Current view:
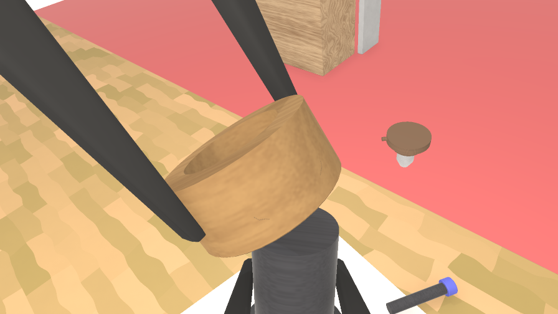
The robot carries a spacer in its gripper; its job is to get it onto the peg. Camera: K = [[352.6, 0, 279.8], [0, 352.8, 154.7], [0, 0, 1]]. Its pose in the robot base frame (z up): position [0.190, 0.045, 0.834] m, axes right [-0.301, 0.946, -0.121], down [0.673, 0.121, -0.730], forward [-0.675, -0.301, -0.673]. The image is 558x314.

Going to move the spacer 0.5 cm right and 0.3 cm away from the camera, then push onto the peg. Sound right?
No. Tilt the spacer's back end 30° right and 4° towards the camera, pivoting on its leading end. Then make that move, and push it straight on.

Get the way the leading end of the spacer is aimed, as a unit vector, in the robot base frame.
[0.19, 0.50, -0.85]

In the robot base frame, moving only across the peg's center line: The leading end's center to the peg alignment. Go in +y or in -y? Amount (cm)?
+y, 0.4 cm

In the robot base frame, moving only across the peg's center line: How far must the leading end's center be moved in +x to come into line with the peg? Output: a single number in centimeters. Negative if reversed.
-0.4
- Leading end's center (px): [271, 199]
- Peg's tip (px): [294, 226]
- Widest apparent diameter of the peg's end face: 89 px
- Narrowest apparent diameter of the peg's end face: 53 px
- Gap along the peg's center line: 0.9 cm
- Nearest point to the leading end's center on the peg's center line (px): [294, 191]
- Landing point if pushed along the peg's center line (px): [272, 235]
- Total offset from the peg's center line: 0.6 cm
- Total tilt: 31°
